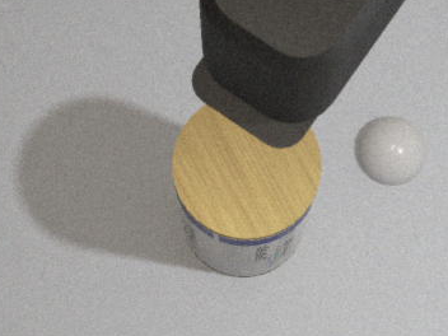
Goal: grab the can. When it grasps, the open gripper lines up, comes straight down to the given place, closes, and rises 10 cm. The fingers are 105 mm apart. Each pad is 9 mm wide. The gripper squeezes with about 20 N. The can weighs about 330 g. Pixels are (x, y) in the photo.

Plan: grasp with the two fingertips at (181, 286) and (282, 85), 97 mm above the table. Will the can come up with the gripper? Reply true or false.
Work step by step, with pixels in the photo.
Way in: clear.
The fingers overlap it by 25 mm from their tips.
Width at the pads: 66 mm
Once gripped, the pads press on it head-on.
Weight: about 330 g
Center of mass: (245, 193), 4 mm horizontally from the middle of where it's gripped
The pads can hold that.
Answer: true
